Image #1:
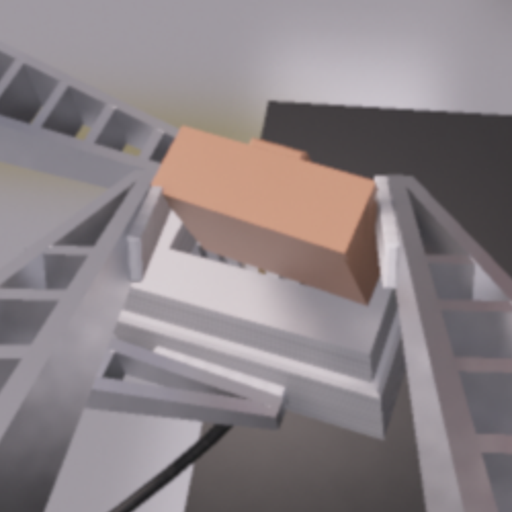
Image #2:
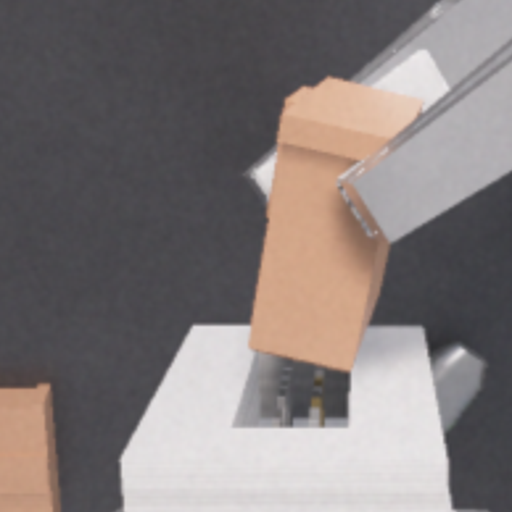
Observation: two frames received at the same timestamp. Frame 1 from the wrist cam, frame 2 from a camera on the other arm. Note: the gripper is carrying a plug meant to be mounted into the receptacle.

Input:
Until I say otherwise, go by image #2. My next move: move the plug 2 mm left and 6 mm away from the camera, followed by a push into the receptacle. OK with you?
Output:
Not yet. That move goes the wrong way. Swing the plug's back end 10.9° left and 4.5° away from the camera, pivoting on its leading end. Twist it 5.7° counterclockwise, as seen from its back end. Move the plug 2 mm left and 6 mm towards the camera. Then push it straight in.
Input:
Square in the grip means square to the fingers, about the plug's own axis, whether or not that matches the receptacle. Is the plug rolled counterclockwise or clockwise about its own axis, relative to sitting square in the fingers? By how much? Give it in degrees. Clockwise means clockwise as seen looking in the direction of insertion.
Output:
22.6° clockwise
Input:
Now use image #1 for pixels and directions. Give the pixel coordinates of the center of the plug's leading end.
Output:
(296, 249)
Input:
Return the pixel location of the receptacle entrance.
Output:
(261, 243)
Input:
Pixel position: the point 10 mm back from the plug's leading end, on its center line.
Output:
(277, 217)
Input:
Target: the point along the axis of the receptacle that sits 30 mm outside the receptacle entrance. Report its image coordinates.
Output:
(224, 98)
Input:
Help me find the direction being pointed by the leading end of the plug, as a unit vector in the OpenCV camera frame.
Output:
[0.24, 0.47, 0.85]
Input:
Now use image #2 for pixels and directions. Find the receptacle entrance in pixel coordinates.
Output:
(298, 381)
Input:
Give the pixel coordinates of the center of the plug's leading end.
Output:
(319, 319)
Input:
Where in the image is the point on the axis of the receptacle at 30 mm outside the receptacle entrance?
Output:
(292, 1)
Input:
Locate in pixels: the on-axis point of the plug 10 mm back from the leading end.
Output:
(341, 209)
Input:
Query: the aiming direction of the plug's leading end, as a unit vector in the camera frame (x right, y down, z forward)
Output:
[-0.20, 0.88, 0.43]
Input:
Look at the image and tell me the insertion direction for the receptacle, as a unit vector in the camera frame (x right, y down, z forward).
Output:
[-0.01, 0.93, 0.38]
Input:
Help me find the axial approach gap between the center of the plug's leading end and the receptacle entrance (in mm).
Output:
4
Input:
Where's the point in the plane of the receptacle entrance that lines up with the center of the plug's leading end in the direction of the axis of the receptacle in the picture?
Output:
(320, 361)
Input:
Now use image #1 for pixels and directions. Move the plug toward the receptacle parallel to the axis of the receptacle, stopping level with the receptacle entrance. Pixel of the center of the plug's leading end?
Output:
(299, 264)
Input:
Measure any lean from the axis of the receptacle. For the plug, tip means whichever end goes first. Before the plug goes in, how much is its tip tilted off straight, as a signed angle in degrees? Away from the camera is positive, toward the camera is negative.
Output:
+7.5°
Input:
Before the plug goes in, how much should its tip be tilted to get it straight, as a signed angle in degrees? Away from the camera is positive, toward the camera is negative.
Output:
-7.5°
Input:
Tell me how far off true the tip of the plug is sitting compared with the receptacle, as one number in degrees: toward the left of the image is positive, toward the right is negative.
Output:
-9.2°
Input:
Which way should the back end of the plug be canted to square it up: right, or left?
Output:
It should be canted right.
